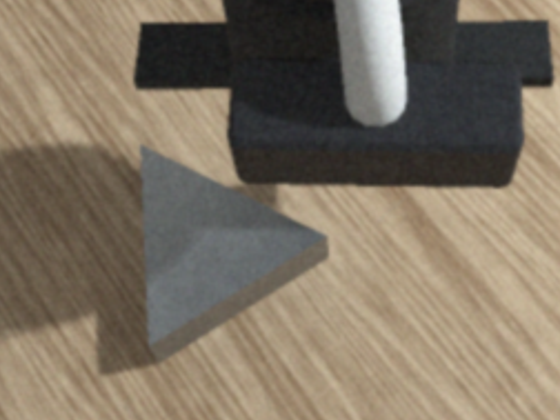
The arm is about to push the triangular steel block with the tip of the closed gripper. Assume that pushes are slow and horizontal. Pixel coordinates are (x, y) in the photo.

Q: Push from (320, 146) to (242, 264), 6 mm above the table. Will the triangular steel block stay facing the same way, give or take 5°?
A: No

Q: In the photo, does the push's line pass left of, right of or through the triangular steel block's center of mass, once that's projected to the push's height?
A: Right of it

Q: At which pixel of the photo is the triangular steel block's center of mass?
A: (208, 249)

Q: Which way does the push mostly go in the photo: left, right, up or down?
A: down
